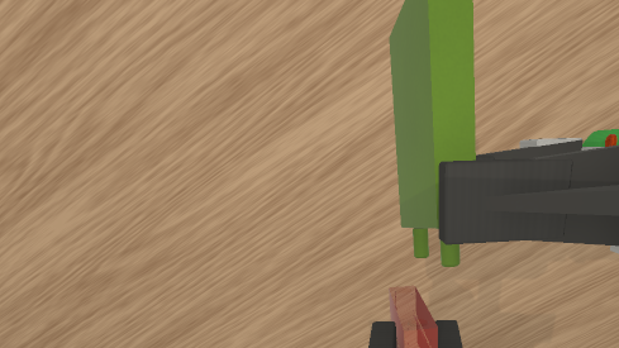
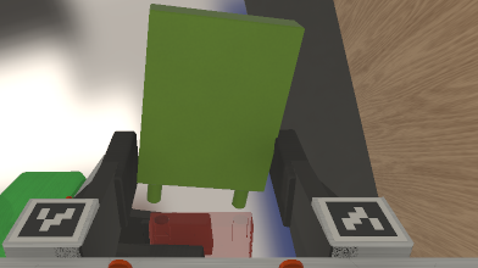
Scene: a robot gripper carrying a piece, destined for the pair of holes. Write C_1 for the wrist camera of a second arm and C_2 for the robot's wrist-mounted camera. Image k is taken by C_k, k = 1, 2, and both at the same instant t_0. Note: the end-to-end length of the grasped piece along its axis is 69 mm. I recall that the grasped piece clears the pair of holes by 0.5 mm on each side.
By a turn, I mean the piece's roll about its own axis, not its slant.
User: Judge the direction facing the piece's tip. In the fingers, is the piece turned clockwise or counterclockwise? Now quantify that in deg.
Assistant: clockwise, 5°

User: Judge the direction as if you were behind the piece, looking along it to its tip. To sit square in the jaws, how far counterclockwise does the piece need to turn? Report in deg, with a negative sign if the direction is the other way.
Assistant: -5

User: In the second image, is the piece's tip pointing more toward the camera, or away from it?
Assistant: away
